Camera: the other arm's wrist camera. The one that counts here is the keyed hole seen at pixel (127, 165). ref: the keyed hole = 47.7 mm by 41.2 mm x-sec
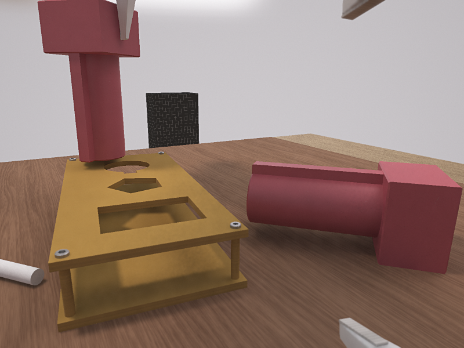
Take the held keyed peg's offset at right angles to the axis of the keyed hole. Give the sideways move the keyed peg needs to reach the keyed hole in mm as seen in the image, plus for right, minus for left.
+20 mm
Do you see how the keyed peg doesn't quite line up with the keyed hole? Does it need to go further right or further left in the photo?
It needs to go further right.
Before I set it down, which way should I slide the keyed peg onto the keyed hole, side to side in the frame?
Right
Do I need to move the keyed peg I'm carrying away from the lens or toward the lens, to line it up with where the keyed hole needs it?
I need to move it toward the lens.
